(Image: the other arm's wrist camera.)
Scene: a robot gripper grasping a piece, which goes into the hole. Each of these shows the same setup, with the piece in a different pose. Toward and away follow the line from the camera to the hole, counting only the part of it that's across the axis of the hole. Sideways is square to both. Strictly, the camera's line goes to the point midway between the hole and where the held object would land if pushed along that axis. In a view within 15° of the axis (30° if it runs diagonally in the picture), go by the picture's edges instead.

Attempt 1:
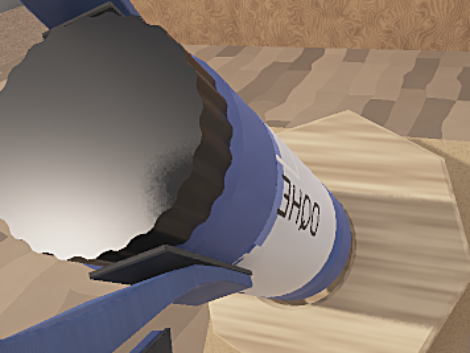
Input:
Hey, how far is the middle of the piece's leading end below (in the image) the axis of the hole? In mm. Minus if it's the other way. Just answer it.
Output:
-2

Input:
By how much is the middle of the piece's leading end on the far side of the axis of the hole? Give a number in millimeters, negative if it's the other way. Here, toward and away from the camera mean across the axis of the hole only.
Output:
-2

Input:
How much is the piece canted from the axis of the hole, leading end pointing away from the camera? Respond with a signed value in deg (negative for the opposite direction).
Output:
0

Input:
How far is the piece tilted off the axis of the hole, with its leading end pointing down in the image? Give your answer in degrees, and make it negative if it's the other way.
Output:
0
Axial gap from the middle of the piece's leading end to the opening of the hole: 10 mm

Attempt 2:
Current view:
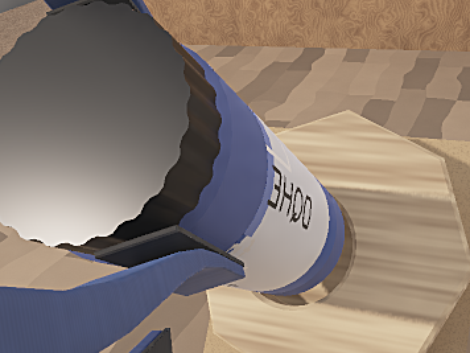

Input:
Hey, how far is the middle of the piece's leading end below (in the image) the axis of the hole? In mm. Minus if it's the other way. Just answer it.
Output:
-3

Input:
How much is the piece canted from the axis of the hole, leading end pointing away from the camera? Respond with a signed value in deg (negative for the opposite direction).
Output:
0

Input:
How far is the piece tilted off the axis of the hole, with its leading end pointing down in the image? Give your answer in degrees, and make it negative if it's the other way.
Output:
0
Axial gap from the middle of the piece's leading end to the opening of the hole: 10 mm

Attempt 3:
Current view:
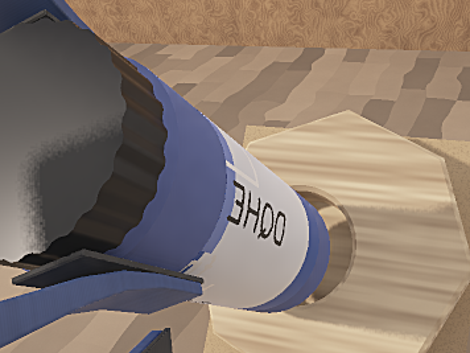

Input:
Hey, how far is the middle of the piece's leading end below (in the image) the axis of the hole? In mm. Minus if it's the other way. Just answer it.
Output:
+6

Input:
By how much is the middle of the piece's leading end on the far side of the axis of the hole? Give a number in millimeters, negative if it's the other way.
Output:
+2

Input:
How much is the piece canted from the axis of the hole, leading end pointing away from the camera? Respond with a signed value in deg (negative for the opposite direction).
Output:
-3

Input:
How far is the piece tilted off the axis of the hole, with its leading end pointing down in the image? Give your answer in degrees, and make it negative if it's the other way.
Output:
+1
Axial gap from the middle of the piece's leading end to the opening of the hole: 13 mm

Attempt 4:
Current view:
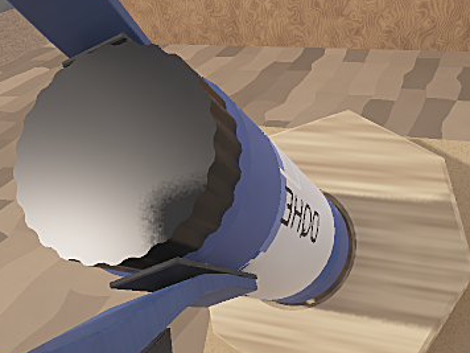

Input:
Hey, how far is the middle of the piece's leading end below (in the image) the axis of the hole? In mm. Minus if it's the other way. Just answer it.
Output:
0

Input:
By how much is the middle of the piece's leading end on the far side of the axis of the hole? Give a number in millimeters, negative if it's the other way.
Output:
0

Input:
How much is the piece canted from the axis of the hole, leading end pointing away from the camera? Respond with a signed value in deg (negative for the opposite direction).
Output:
0

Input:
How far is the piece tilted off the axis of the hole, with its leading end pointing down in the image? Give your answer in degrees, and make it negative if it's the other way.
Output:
0
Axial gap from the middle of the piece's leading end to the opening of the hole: 0 mm

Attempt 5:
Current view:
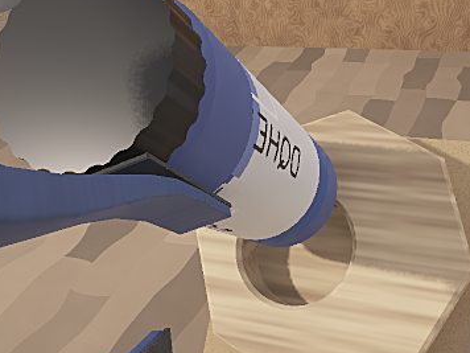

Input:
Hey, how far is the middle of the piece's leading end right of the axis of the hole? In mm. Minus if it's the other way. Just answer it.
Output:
-4

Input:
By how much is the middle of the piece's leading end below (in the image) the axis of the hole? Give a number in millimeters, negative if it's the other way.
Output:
-24

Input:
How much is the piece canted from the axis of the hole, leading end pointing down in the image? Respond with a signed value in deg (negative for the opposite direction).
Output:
-2

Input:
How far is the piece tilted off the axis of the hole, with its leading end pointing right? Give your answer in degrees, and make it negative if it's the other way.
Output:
+2
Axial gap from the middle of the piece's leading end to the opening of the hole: 2 mm
